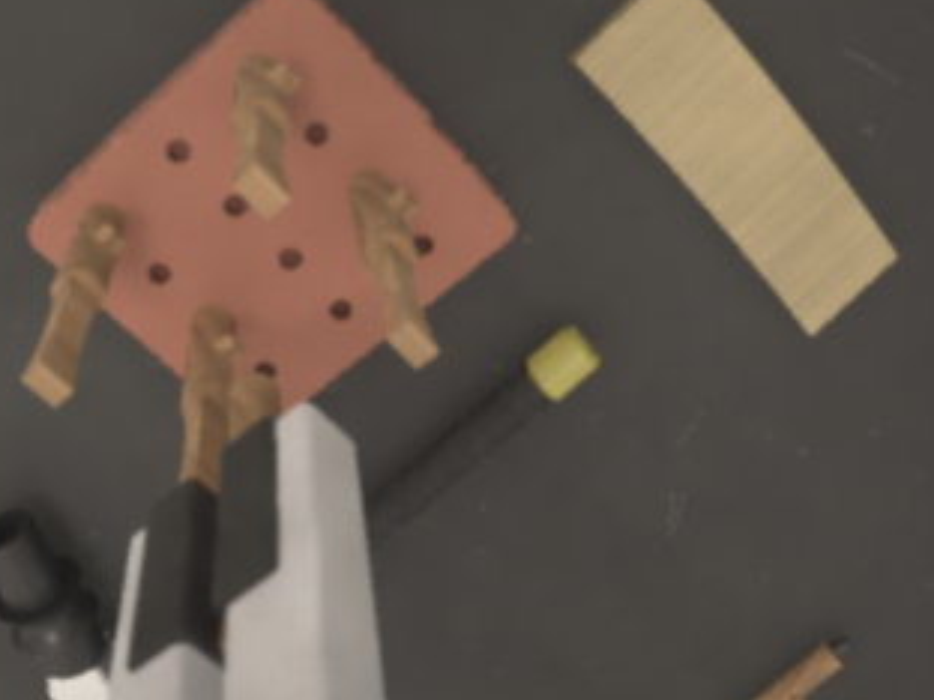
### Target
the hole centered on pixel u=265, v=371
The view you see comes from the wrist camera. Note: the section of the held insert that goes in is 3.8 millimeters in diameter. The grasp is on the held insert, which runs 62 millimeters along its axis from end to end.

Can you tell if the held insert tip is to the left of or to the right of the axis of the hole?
left

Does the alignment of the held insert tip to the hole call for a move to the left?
no

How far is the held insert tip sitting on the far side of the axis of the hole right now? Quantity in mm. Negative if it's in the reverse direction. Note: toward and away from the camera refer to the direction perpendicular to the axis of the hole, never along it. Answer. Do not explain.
-13.6

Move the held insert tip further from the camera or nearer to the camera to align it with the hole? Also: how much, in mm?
13.6 mm further

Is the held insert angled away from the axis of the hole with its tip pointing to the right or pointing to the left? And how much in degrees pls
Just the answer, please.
0°

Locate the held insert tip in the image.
(255, 381)

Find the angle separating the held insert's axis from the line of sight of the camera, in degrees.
30

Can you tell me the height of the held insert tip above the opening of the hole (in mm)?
26.9

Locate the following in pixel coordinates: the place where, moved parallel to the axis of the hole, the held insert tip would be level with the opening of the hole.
(255, 308)

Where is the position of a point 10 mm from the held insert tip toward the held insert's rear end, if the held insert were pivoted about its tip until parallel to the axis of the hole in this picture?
(254, 413)

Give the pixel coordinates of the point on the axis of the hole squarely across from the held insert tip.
(265, 450)
